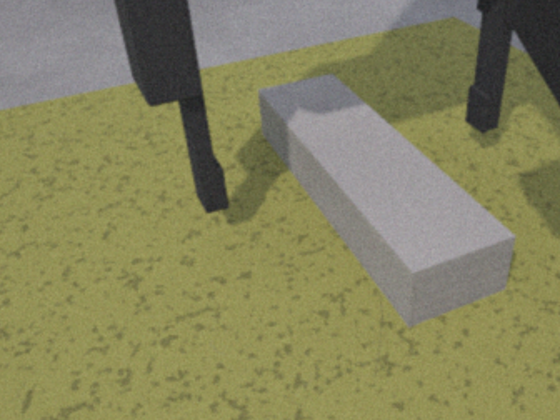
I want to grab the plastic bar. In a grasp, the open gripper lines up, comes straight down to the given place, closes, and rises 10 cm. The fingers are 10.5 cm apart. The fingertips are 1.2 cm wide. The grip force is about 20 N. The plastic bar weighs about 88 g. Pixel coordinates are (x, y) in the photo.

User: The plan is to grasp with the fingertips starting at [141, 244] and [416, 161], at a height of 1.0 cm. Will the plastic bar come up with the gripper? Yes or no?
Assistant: Yes
